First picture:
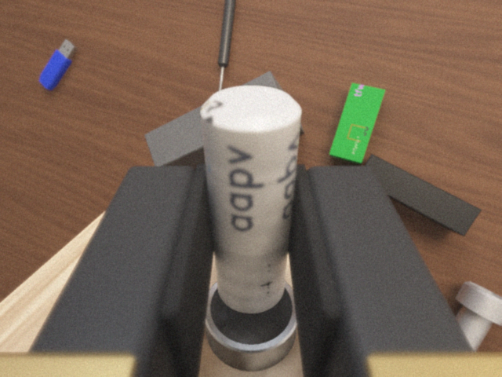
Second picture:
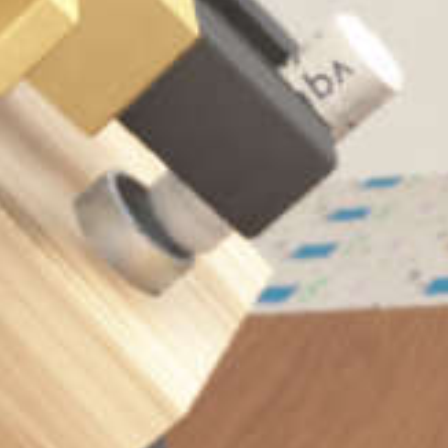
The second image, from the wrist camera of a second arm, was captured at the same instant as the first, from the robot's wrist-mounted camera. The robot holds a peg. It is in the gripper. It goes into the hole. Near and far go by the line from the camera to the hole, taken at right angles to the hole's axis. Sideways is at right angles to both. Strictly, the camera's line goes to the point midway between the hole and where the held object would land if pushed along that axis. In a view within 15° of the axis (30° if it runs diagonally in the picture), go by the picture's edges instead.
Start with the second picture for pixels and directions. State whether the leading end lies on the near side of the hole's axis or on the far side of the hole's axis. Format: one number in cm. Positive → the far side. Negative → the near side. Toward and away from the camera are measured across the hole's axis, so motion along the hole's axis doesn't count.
0.15
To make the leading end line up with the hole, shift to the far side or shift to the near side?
near side
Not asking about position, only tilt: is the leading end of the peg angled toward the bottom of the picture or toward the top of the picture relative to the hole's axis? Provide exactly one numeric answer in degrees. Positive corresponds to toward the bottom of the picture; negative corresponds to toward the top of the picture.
0
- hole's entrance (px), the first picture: x=251, y=304
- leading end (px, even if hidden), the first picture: x=250, y=287
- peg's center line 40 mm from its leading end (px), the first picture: x=250, y=132
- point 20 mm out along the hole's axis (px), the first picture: x=251, y=243
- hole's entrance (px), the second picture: x=153, y=216
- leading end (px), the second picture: x=174, y=224
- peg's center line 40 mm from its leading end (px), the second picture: x=349, y=69
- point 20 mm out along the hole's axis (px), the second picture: x=238, y=139
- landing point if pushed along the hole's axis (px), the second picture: x=168, y=229
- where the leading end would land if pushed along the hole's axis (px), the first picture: x=250, y=291
